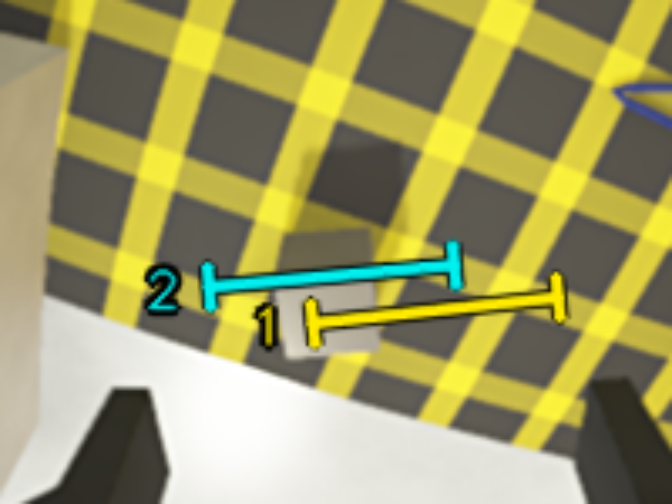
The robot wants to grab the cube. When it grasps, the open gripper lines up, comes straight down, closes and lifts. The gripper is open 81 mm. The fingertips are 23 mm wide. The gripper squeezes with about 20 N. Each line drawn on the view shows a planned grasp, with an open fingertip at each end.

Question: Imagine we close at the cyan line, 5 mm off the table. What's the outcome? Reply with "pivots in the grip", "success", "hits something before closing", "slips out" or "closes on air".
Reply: success
